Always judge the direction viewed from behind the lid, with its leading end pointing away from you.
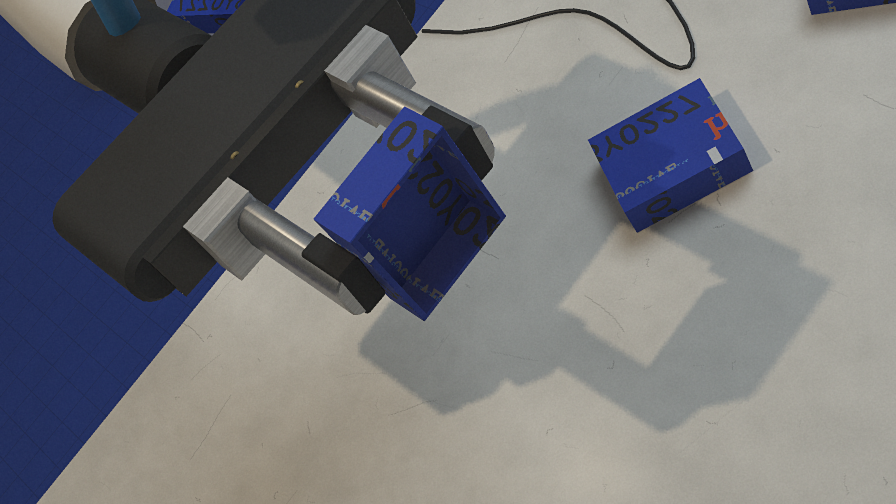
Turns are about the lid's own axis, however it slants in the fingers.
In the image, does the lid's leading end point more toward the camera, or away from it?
toward
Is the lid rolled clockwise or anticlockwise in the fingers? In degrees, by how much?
clockwise, 3.4°
